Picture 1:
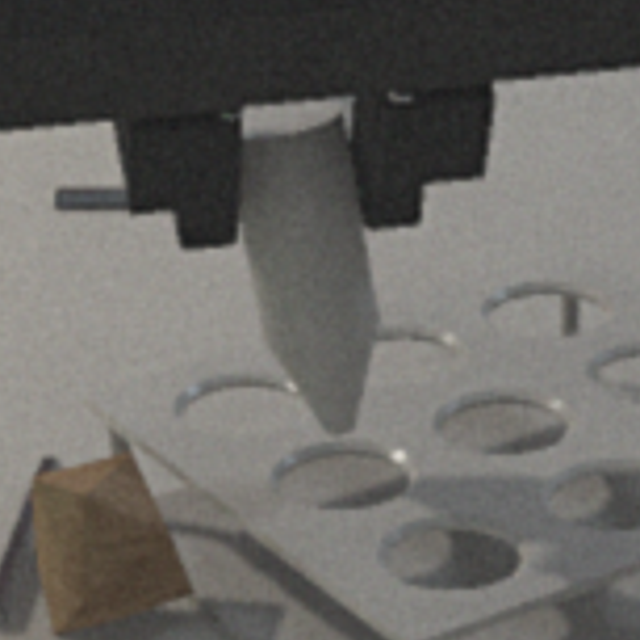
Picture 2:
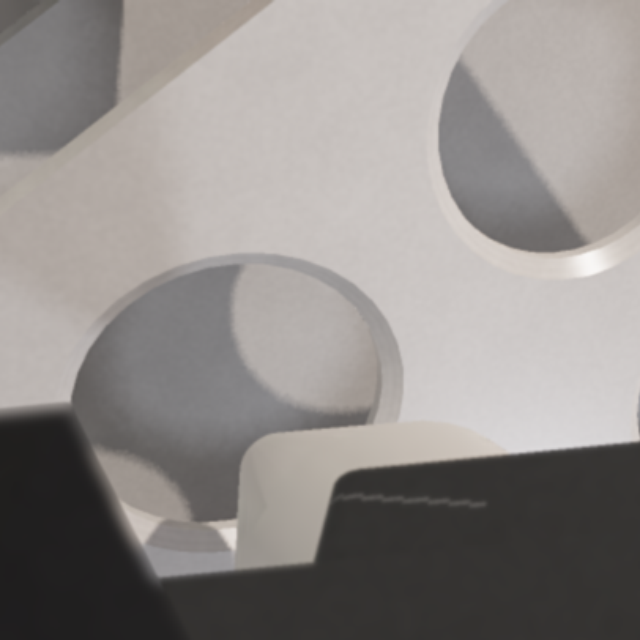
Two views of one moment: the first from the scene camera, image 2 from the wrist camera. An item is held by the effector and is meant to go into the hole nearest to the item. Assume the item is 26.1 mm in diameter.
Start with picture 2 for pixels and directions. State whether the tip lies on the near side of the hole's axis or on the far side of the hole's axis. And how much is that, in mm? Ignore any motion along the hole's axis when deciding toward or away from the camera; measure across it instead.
Near side, 0.3 mm
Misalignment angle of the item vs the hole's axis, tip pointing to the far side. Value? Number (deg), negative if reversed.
+5
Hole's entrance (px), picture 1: (344, 474)
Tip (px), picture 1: (340, 430)
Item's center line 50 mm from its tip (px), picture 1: (299, 211)
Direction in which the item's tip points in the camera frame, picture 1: [0.16, 0.88, 0.45]
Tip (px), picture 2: (275, 466)
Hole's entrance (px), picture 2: (239, 410)
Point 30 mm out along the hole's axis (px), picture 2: (345, 589)
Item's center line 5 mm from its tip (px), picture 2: (298, 486)
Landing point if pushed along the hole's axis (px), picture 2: (240, 407)
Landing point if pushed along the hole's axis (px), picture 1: (342, 474)
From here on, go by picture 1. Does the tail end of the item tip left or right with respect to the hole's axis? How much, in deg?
Left, 8 degrees
